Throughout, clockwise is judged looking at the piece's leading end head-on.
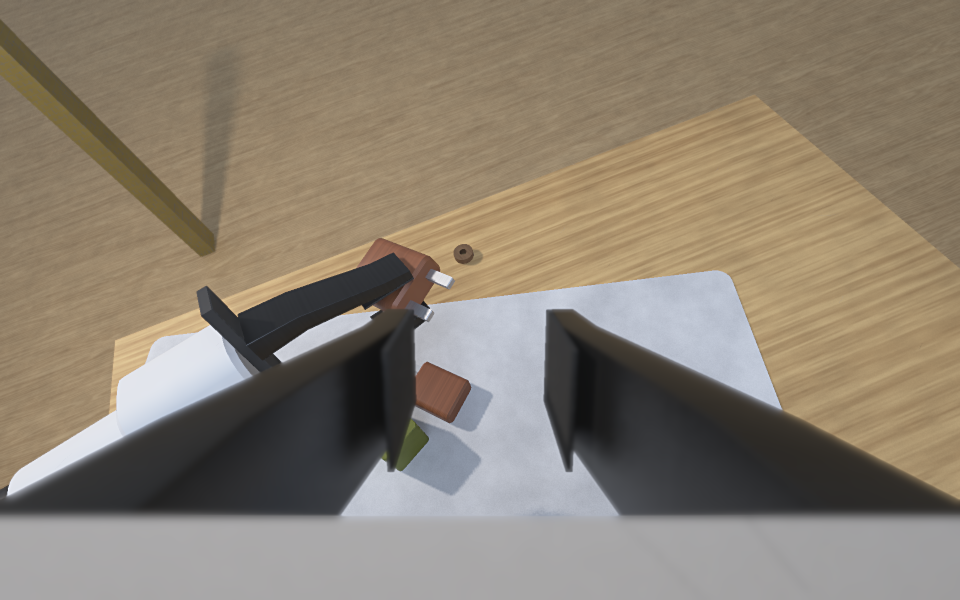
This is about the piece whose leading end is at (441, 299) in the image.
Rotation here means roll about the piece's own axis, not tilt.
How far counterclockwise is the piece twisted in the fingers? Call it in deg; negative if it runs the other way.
+16

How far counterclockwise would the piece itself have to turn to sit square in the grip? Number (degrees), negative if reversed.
-16
